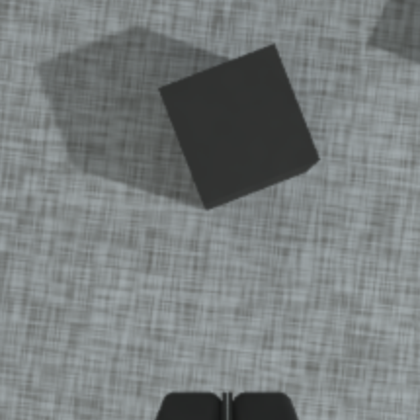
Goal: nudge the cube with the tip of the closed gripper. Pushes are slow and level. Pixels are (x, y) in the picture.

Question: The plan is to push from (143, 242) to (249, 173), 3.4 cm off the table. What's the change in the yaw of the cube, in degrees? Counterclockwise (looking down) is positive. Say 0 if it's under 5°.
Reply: 39
